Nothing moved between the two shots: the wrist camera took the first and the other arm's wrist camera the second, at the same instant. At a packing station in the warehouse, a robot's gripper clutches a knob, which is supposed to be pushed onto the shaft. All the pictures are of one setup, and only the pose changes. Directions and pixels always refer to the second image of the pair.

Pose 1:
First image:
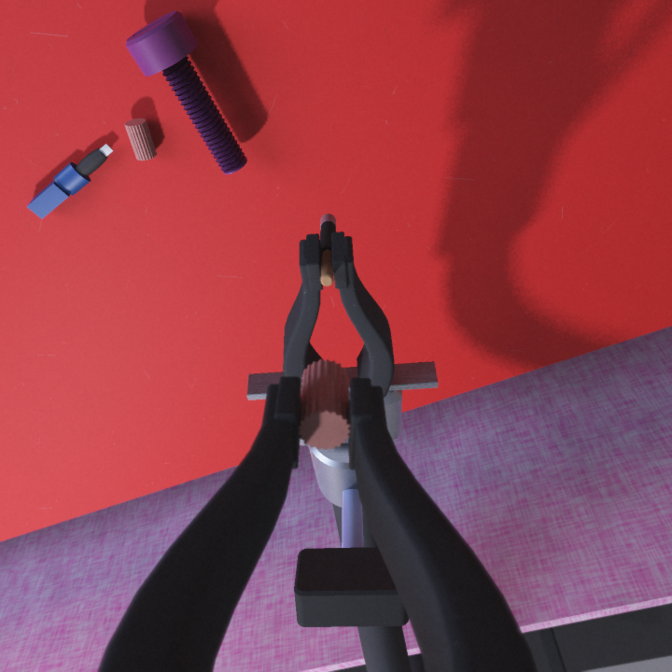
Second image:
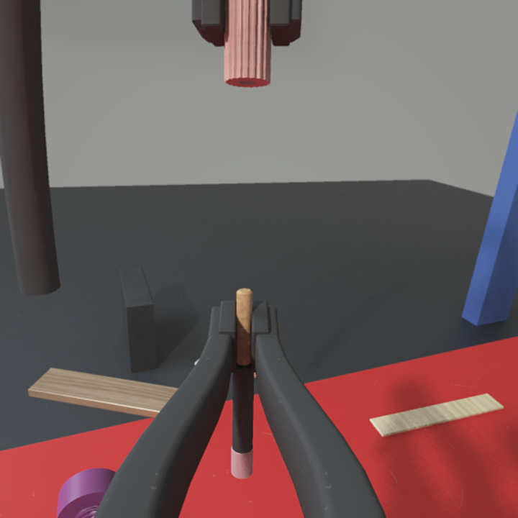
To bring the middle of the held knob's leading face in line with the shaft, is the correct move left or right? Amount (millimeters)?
0.0 mm

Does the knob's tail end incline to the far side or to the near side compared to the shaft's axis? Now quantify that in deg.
0 deg

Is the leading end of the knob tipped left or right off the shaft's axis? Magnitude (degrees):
0 deg

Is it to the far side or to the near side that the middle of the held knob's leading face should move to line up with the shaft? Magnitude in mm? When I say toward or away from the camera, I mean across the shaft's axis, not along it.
0.0 mm

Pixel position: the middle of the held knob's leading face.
[247, 82]

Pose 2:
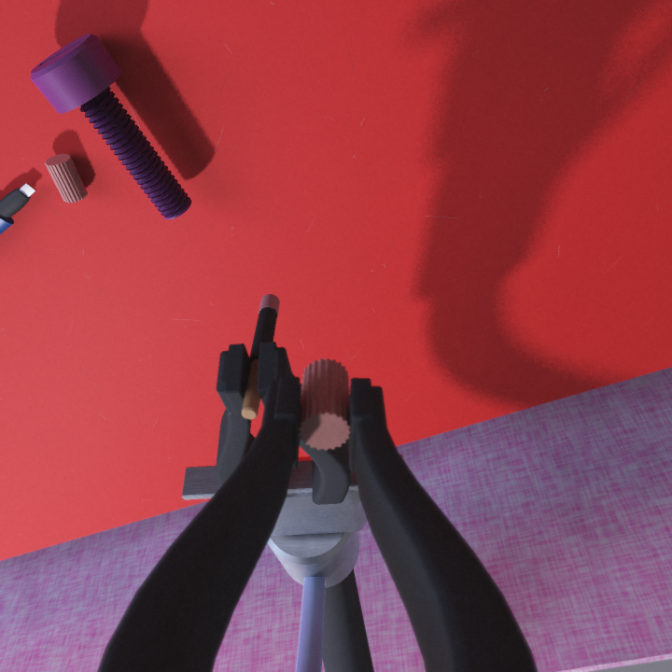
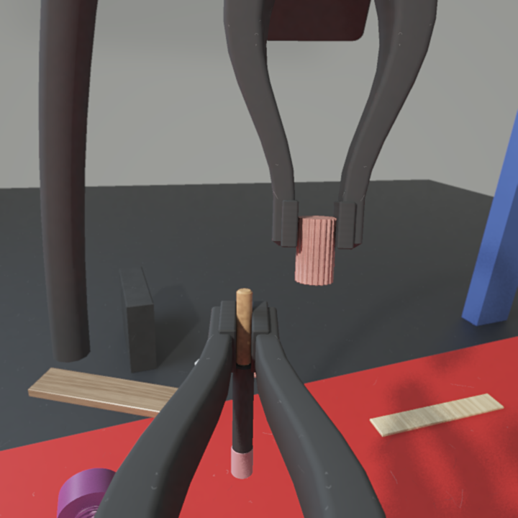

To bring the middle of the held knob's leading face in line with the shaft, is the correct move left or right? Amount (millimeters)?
left, 25.0 mm

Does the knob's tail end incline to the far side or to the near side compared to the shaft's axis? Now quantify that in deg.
0 deg

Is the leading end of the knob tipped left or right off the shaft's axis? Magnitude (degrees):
0 deg

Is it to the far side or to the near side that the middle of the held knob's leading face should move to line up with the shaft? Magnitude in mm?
near side, 16.5 mm

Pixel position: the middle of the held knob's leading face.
[314, 280]

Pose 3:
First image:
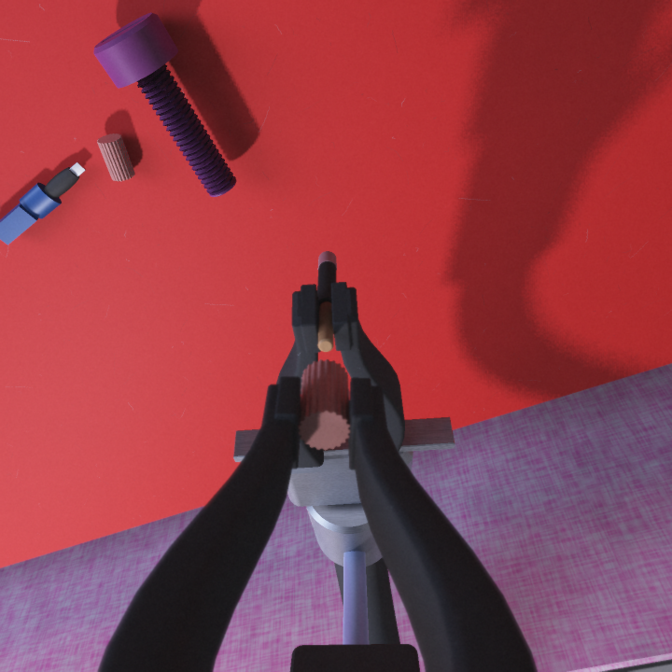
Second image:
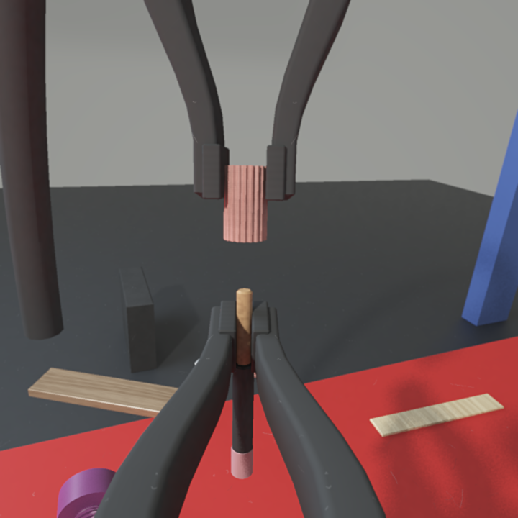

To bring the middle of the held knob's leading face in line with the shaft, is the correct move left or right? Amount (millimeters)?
0.0 mm

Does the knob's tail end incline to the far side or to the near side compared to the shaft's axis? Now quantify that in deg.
0 deg

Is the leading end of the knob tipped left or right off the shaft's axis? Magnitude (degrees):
0 deg

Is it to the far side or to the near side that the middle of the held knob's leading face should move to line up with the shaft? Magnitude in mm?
0.0 mm

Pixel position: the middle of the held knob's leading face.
[245, 238]

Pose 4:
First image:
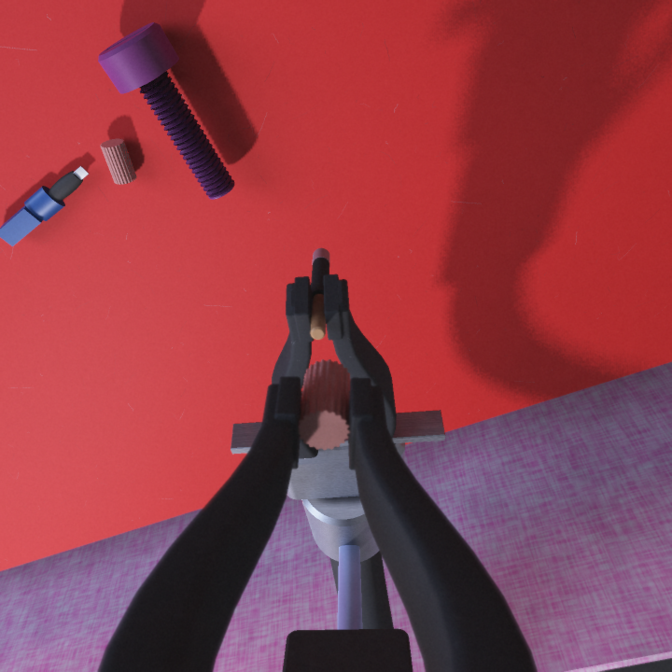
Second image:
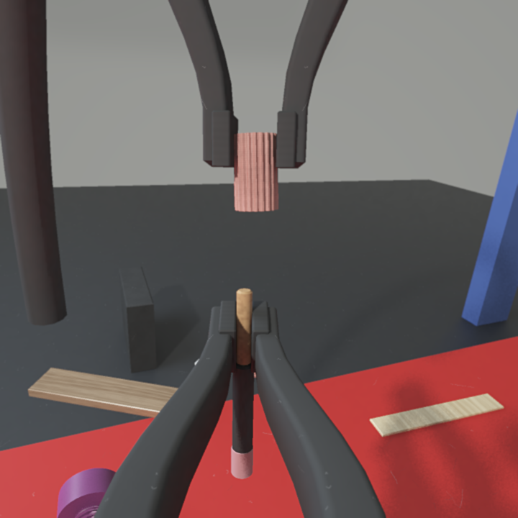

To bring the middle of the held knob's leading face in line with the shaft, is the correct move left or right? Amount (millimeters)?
left, 3.7 mm

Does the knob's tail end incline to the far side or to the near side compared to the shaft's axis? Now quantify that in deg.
near side, 1 deg

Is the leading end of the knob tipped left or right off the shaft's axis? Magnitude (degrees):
right, 2 deg

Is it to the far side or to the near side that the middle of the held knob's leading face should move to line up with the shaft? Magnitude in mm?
near side, 0.5 mm

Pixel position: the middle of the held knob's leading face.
[256, 209]
